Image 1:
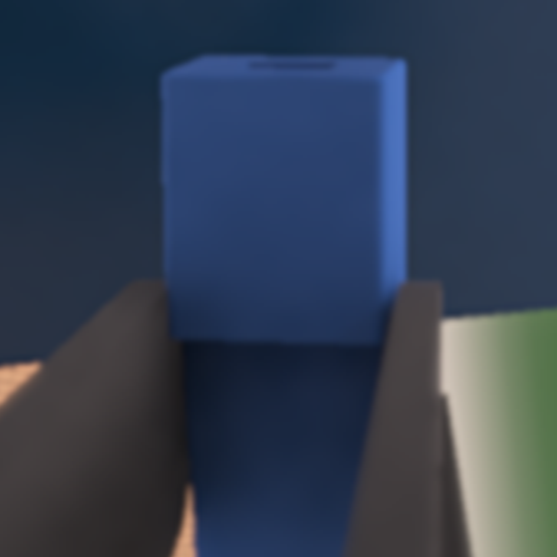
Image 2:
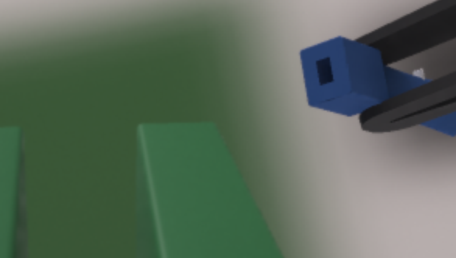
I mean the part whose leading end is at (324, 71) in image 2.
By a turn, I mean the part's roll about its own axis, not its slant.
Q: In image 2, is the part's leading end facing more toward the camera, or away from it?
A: toward
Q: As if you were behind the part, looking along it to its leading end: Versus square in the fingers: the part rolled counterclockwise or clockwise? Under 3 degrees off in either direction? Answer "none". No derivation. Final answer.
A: counterclockwise
